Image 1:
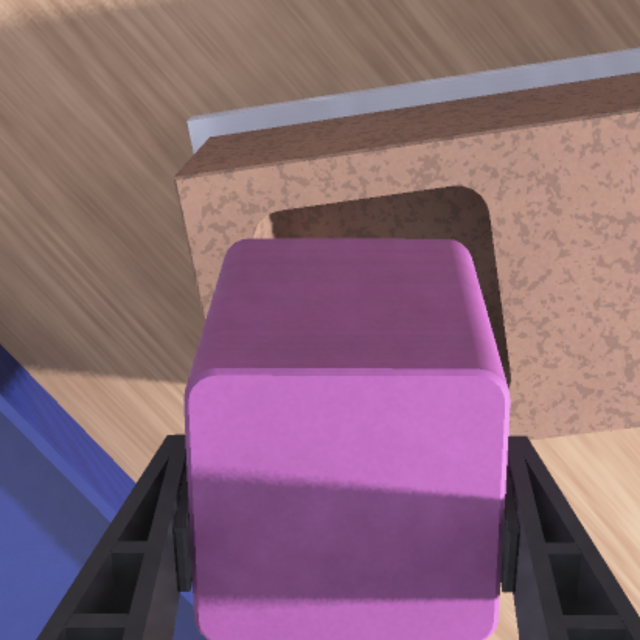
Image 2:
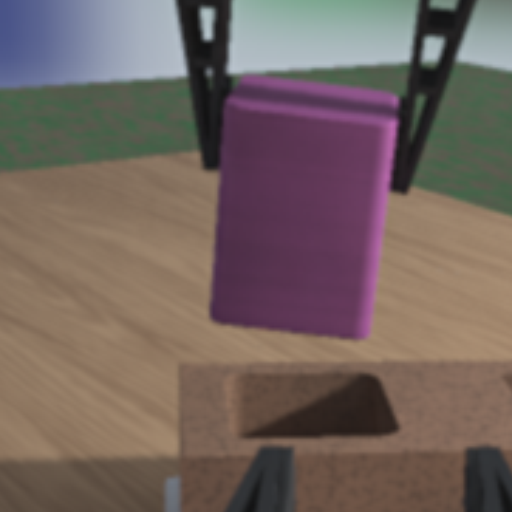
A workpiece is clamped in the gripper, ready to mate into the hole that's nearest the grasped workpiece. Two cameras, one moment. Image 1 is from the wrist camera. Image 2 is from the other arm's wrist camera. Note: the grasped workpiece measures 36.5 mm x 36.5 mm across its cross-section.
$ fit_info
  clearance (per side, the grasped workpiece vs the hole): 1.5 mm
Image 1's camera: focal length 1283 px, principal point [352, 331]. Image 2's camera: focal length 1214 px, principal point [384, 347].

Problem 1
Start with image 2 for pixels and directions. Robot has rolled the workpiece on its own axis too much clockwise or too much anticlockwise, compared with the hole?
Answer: clockwise
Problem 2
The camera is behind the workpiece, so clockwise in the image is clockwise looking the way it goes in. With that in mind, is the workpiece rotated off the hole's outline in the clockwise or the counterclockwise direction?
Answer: It's rotated off in the clockwise direction.
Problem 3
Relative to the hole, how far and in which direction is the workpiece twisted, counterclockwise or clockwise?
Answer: It's twisted 10° clockwise.
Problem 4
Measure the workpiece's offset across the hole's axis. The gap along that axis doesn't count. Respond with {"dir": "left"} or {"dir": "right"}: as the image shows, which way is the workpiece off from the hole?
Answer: {"dir": "left"}
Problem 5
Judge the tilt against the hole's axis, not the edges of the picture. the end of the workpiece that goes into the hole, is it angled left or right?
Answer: left
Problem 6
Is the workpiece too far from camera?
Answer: Yes
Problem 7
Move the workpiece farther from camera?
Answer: No
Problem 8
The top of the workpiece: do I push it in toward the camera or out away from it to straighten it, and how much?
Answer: Out away from the camera, 2 degrees
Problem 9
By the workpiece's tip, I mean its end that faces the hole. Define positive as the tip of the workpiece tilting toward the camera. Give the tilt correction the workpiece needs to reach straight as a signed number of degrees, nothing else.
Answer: 2
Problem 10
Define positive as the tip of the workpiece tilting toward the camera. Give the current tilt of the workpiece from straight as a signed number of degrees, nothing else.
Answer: -2
